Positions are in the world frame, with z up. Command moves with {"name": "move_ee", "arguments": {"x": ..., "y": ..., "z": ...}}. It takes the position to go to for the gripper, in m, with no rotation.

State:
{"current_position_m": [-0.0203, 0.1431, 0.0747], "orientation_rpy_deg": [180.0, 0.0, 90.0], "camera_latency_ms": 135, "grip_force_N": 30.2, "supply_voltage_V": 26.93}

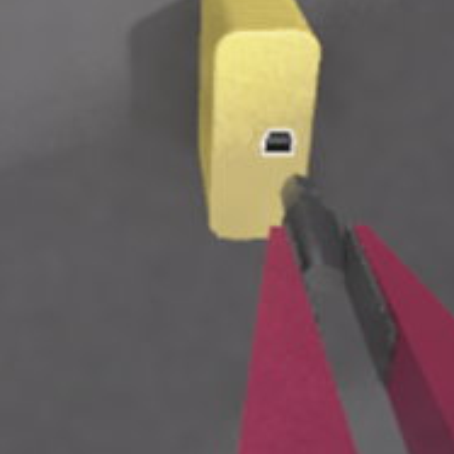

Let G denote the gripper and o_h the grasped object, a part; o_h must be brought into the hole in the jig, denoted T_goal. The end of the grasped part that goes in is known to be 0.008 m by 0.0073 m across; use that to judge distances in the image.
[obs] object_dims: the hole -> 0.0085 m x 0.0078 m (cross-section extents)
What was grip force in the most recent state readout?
30.2 N
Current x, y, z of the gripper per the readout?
[-0.0203, 0.1431, 0.0747]
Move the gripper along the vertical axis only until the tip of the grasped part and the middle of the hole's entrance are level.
{"name": "move_ee", "arguments": {"x": -0.0203, "y": 0.1431, "z": 0.0576}}
